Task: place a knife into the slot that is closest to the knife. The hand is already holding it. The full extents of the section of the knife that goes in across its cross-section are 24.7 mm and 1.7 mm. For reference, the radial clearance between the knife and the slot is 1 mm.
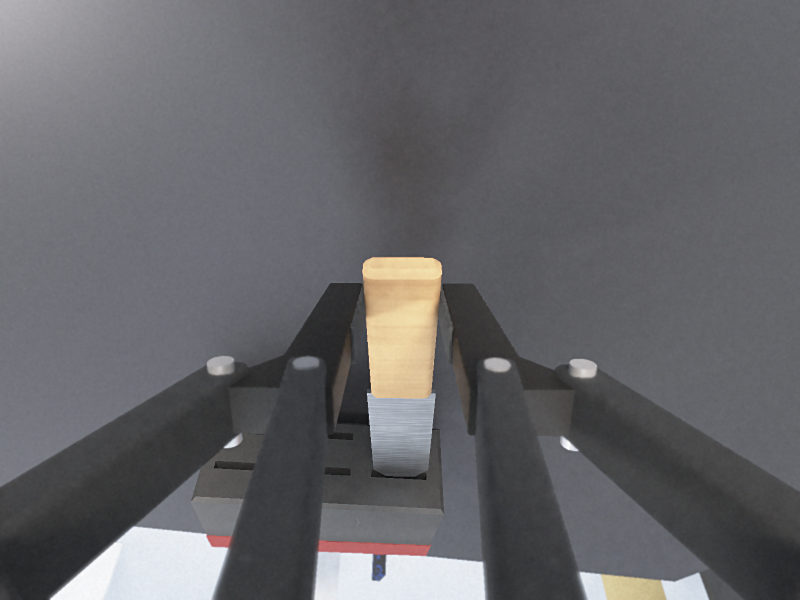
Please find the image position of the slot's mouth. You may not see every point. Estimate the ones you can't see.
[398, 474]
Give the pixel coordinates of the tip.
[400, 475]
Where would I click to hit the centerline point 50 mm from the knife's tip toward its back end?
[401, 421]
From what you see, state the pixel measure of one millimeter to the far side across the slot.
2.0
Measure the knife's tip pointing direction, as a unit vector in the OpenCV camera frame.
[0.00, 0.68, 0.73]
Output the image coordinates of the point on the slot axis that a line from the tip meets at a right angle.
[400, 468]
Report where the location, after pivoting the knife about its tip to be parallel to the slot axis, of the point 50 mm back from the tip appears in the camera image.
[415, 421]
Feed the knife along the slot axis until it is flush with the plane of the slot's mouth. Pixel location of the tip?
[399, 481]
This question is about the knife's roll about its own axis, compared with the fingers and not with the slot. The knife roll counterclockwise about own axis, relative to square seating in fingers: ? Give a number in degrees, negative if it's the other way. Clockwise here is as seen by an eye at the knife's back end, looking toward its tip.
0.0
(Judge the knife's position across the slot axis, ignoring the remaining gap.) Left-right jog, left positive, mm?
0.9 mm
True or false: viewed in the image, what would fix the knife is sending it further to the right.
False
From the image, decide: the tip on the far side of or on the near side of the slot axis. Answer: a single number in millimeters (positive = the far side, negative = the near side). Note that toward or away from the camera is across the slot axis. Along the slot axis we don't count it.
-3.2
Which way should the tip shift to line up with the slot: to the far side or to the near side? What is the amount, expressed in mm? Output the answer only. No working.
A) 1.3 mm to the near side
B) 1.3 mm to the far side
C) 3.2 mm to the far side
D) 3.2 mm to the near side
C
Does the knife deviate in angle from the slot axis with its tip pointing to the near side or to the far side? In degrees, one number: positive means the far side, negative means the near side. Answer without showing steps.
1.7
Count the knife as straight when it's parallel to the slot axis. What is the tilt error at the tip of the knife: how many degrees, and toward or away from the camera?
1.7° away from the camera
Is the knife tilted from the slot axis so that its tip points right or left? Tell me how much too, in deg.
Right, 6.1°
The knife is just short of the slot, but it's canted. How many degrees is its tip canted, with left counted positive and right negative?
-6.1°
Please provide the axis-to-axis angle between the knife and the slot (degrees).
6.3°
